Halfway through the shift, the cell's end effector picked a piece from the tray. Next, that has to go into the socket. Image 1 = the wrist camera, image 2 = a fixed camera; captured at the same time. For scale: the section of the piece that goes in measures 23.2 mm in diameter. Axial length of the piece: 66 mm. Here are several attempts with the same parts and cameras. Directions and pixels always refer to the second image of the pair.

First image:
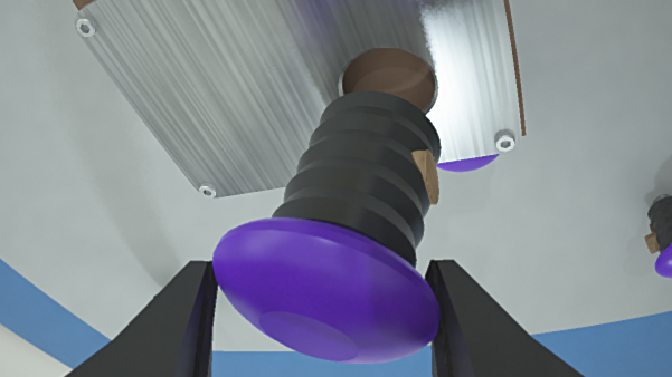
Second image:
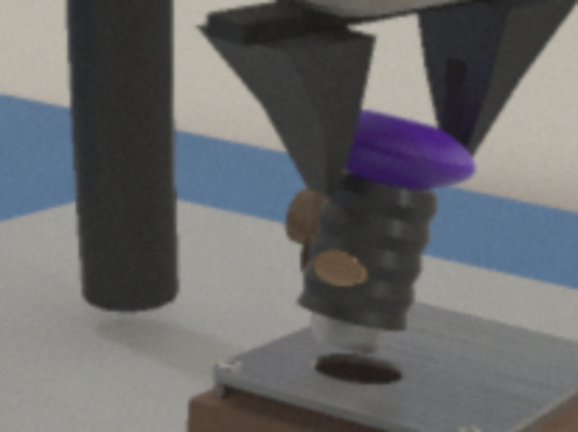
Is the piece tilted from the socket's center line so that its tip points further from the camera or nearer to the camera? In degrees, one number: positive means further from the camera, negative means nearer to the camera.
-8
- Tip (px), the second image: (344, 344)

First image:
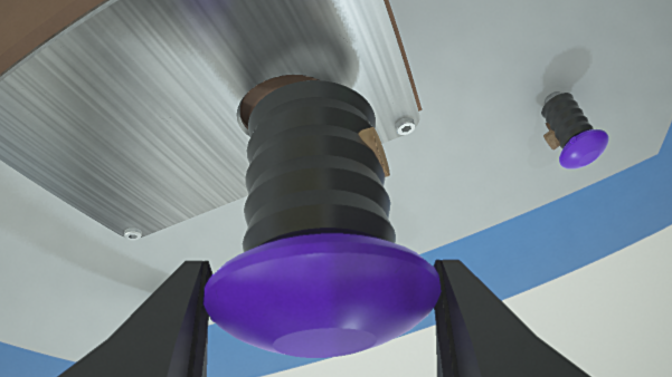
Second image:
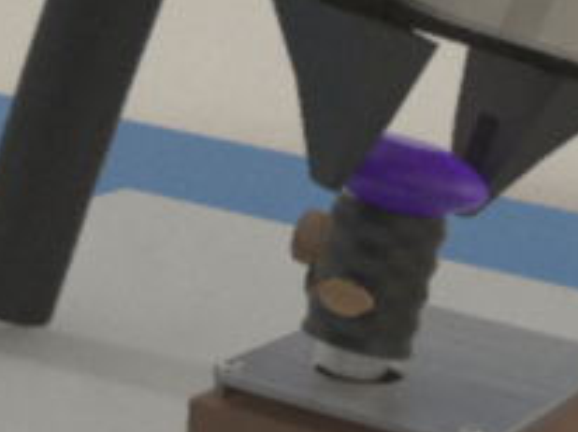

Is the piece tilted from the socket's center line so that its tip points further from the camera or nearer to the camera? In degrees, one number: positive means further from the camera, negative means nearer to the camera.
-4
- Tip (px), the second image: (348, 368)

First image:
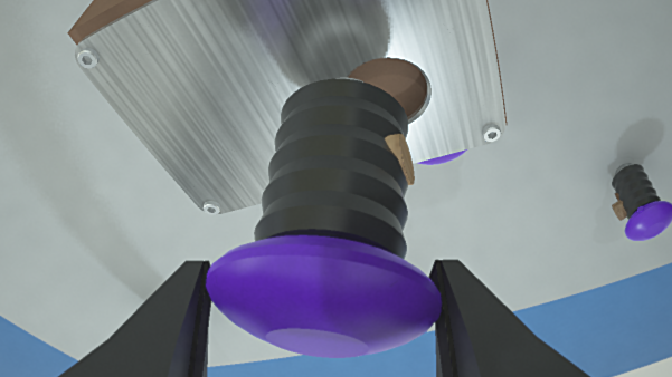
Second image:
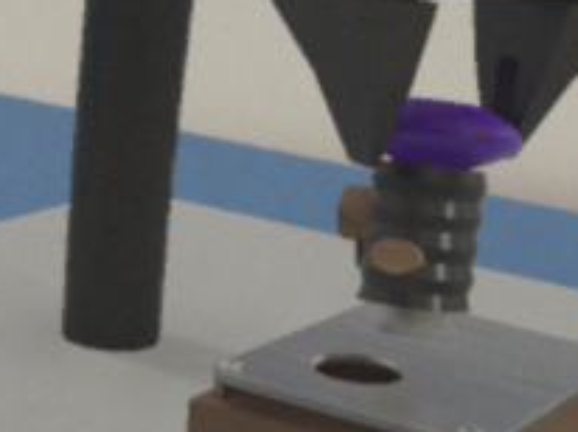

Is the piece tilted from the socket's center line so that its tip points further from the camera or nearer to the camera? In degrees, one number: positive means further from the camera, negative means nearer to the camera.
-10
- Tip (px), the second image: (408, 334)

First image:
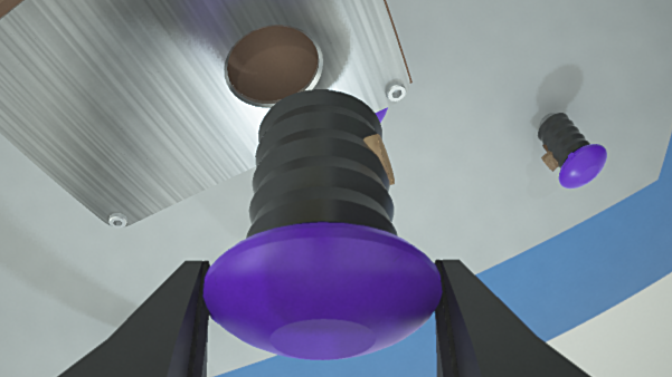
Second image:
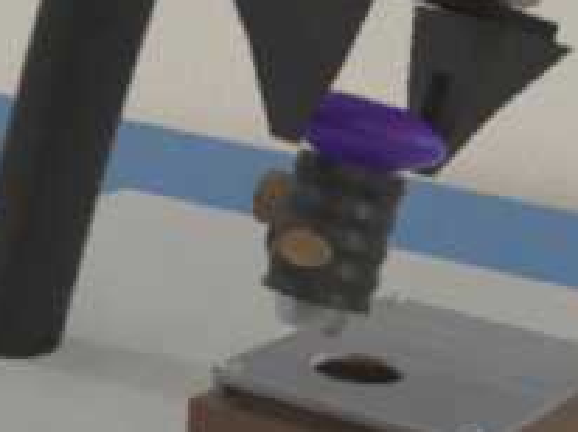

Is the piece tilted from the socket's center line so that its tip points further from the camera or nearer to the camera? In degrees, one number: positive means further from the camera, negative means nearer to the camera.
-9
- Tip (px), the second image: (308, 326)

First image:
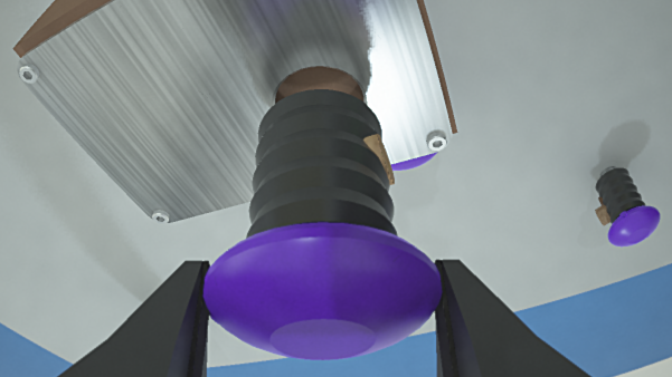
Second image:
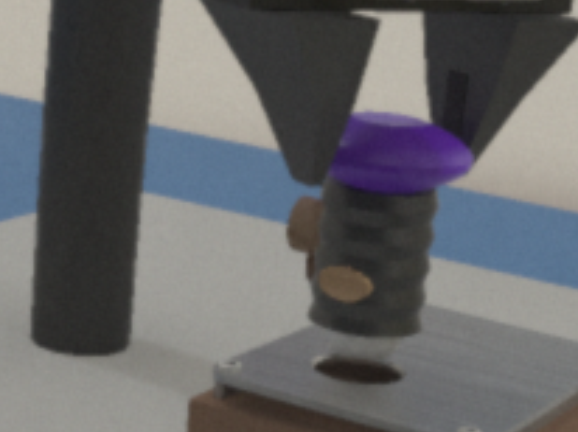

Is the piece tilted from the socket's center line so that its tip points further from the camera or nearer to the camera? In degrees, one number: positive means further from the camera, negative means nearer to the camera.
0
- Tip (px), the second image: (361, 349)
